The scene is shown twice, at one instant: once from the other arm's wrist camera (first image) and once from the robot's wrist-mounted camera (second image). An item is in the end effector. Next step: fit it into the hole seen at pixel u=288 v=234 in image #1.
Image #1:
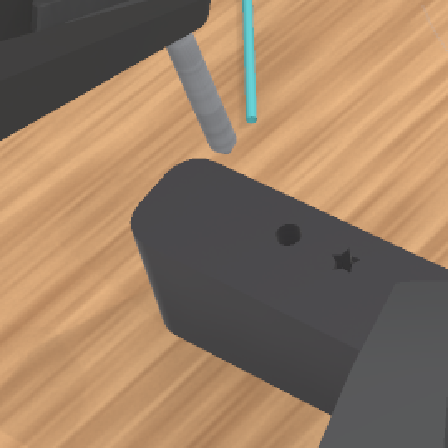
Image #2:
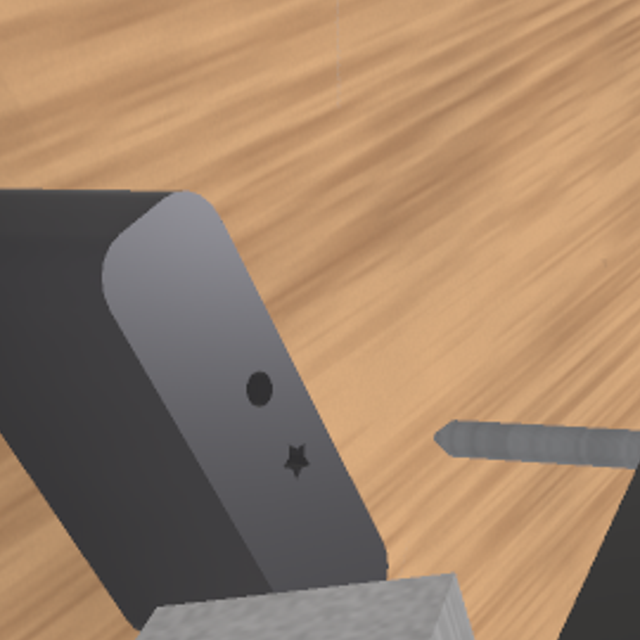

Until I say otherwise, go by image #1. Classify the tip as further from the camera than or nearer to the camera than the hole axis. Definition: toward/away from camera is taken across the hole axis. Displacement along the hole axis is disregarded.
Nearer

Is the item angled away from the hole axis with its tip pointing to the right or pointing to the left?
Right

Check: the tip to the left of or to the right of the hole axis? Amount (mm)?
Left, 7.7 mm

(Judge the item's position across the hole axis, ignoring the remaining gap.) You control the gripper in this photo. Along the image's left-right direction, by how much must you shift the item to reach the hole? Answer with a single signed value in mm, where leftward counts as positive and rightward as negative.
-7.7 mm
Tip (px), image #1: [227, 151]
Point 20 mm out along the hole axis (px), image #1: [275, 174]
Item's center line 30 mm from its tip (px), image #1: [180, 43]
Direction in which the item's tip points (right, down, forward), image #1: [0.11, 0.65, 0.76]
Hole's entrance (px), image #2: [259, 389]
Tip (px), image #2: [437, 437]
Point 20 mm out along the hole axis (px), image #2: [372, 396]
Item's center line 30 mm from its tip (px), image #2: [621, 448]
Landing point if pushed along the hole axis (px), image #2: [217, 421]
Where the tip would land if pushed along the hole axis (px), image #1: [256, 266]

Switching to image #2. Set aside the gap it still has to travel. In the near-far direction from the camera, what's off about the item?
It's too near the camera.

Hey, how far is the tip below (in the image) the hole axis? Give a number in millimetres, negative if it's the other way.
5.2

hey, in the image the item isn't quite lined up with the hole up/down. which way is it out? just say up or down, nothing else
down
